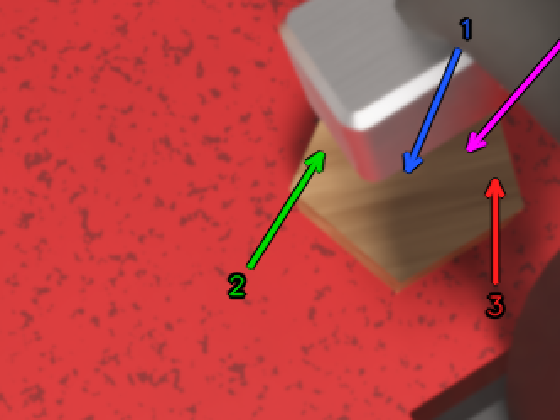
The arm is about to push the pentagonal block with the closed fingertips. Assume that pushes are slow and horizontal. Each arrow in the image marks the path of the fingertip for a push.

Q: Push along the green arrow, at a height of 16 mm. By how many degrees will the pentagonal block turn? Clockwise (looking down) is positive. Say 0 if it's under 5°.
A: 30
